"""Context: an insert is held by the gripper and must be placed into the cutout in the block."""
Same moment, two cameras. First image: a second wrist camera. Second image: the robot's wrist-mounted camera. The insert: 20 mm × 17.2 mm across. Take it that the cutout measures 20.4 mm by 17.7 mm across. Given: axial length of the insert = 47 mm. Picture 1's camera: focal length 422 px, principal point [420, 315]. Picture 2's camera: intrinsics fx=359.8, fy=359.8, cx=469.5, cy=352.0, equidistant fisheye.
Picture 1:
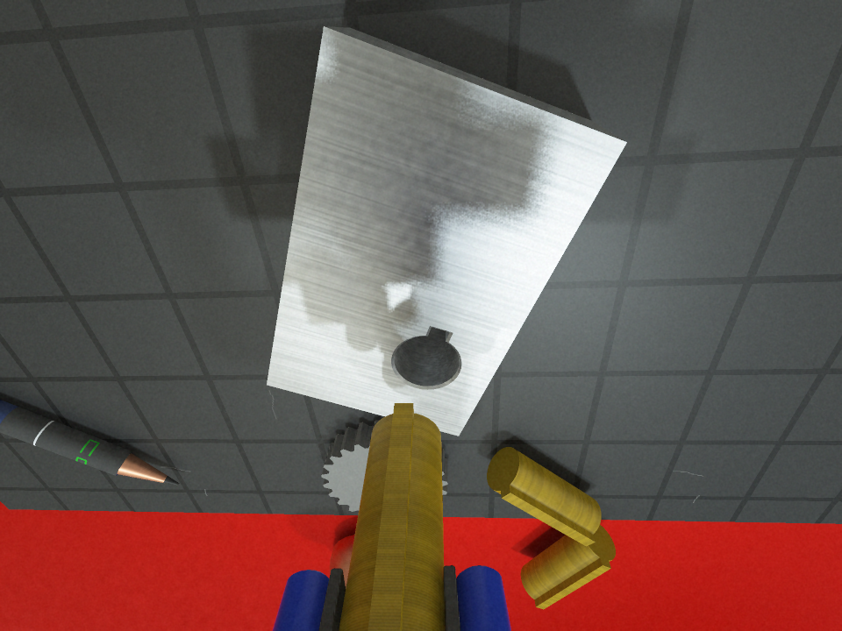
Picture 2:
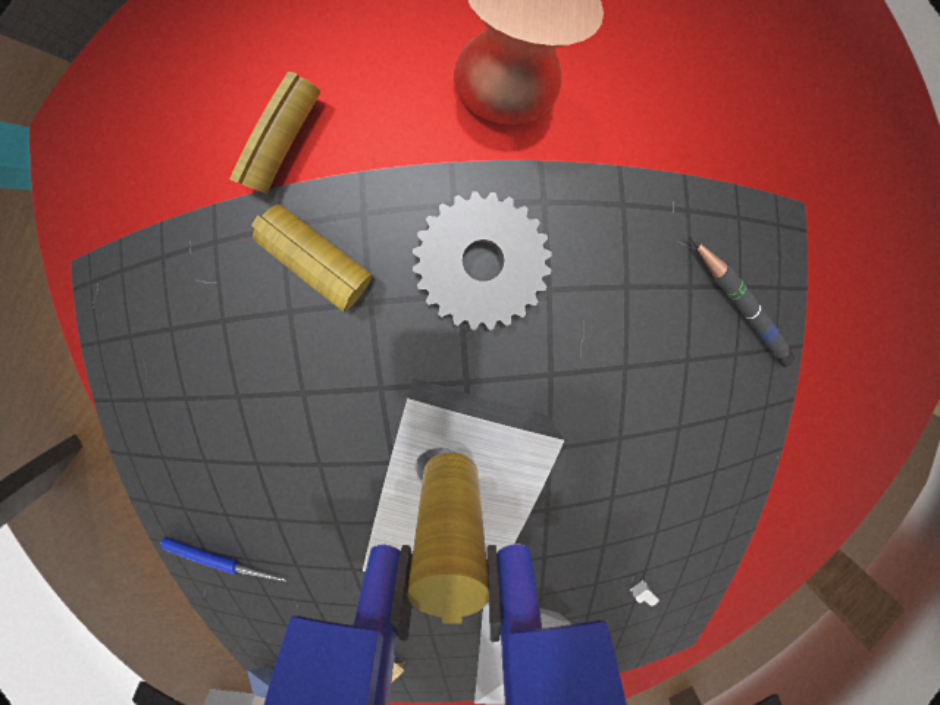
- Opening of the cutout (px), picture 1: [426, 363]
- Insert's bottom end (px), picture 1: [406, 437]
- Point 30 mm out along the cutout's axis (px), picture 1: [419, 456]
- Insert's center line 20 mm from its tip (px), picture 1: [401, 511]
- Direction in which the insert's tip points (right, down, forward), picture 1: [0.03, -0.51, 0.86]
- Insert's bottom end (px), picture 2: [451, 475]
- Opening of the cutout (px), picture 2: [439, 469]
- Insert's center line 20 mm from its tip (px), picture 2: [450, 517]
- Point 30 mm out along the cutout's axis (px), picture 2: [438, 521]
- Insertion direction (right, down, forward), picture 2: [-0.06, -0.23, 0.97]
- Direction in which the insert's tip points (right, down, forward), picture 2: [-0.03, -0.28, 0.96]
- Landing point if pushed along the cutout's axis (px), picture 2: [450, 448]
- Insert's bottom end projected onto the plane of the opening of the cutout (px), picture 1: [411, 387]
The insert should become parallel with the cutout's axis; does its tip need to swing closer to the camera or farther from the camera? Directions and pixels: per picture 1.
Closer
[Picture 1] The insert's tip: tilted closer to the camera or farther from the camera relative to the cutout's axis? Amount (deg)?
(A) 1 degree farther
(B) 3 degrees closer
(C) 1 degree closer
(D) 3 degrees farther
D
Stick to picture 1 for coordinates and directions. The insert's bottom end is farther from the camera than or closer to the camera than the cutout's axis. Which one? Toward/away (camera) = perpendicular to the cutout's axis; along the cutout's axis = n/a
Farther
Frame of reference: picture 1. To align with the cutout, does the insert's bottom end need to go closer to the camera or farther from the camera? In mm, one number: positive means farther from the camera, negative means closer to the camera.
-9
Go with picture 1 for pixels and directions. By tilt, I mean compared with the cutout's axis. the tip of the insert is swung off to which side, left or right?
left
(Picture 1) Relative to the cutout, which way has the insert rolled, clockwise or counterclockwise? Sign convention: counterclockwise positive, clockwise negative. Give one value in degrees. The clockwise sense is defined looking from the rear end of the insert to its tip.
20
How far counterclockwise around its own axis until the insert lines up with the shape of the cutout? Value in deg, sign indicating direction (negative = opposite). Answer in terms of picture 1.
-20
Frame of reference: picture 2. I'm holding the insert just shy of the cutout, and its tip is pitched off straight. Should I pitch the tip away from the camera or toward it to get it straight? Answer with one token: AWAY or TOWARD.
AWAY
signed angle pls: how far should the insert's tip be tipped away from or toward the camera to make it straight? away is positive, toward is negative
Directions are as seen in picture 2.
+3°
